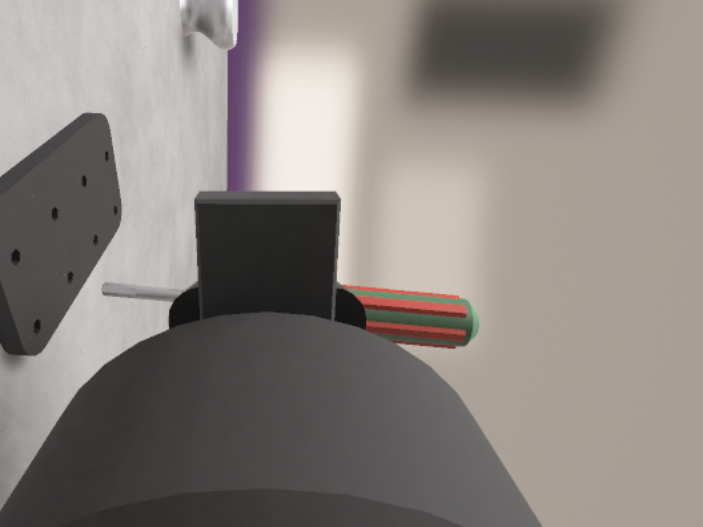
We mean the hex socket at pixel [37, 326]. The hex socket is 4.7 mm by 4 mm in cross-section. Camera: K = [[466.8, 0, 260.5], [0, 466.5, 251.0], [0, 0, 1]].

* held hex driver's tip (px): (103, 288)
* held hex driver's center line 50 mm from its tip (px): (274, 304)
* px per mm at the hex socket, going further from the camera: 1.7
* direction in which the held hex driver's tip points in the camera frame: [-1.00, -0.09, 0.02]
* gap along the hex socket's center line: 18.7 mm
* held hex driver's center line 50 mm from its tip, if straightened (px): (275, 296)
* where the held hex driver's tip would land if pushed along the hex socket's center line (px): (40, 285)
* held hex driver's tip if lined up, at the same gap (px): (101, 329)
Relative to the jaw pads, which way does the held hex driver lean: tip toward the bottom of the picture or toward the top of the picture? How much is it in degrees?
up, 5°
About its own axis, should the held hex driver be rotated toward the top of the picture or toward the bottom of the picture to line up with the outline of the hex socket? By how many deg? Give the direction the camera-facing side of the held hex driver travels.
Unclear from this view: somewhere between 6° down and 52° down. A closer look or another angle would help.
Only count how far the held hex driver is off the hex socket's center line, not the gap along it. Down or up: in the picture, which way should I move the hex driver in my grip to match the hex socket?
down
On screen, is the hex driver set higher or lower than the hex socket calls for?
higher
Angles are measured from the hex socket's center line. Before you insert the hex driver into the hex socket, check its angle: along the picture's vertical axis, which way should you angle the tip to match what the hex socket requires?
Down
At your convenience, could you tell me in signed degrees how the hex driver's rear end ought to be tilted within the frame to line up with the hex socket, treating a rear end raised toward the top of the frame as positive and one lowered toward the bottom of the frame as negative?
+3°
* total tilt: 3°
